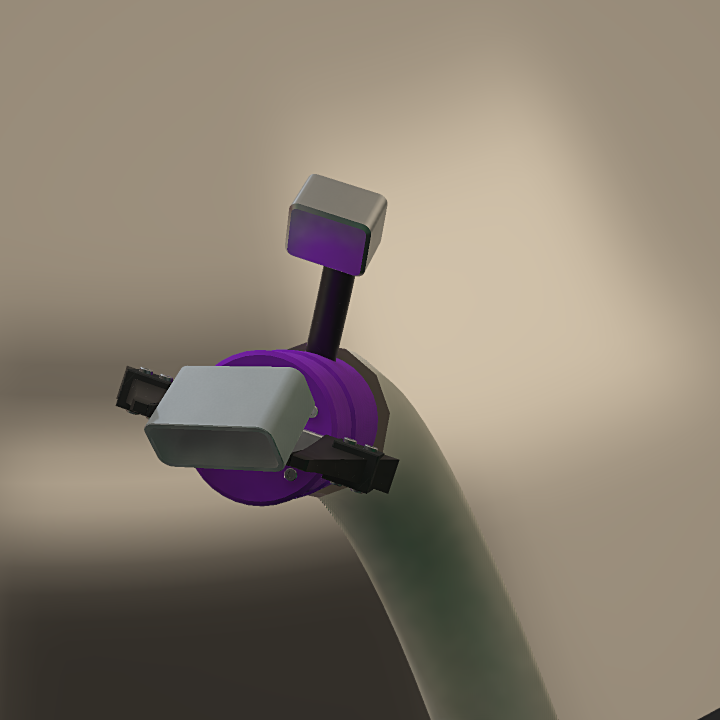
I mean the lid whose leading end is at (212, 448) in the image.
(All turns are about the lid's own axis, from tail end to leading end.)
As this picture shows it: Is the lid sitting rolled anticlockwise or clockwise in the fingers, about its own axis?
Anticlockwise
